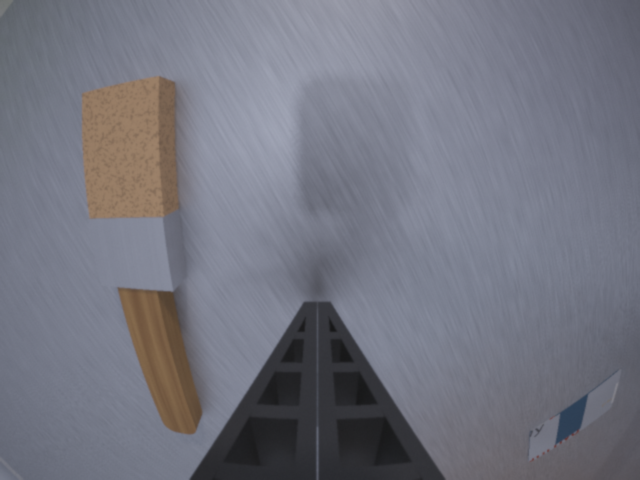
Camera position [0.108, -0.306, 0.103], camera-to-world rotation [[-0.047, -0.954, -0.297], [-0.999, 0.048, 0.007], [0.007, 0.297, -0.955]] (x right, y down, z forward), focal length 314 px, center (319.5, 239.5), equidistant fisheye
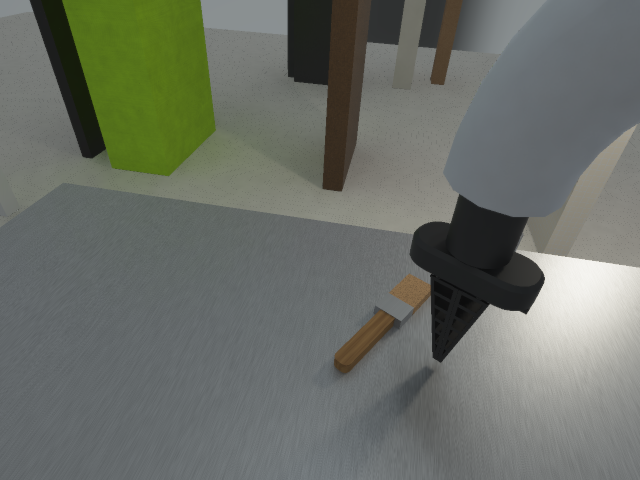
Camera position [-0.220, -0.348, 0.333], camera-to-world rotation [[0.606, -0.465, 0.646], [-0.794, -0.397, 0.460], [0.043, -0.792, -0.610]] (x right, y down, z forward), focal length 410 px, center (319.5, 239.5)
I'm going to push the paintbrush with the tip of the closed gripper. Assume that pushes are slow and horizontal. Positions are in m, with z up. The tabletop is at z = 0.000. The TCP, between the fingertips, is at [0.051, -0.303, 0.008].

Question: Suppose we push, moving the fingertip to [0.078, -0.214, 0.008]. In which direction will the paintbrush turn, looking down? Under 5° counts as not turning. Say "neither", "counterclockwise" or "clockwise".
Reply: counterclockwise

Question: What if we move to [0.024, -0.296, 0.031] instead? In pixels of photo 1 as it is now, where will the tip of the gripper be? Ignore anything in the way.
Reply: [300, 418]

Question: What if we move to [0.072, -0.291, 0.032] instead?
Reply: [267, 294]
